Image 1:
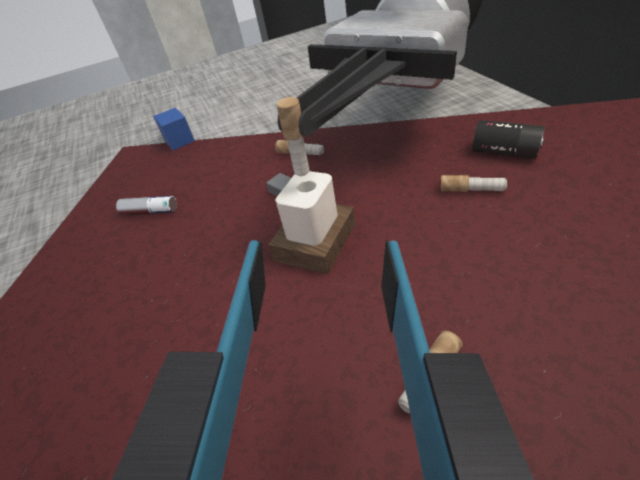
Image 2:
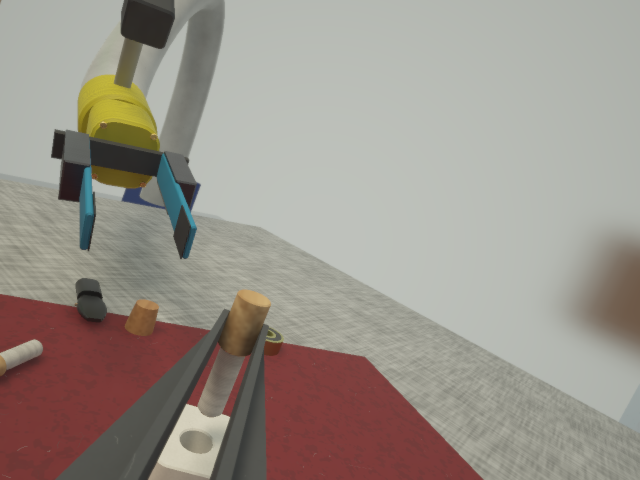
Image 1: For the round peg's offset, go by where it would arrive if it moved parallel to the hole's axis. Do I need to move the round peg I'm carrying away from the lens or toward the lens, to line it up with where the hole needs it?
I need to move it away from the lens.
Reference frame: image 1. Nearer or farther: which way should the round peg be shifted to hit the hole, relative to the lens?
Farther
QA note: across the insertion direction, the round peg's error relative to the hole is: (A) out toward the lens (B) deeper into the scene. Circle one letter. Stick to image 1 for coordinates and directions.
A
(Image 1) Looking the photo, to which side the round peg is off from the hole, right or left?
Left
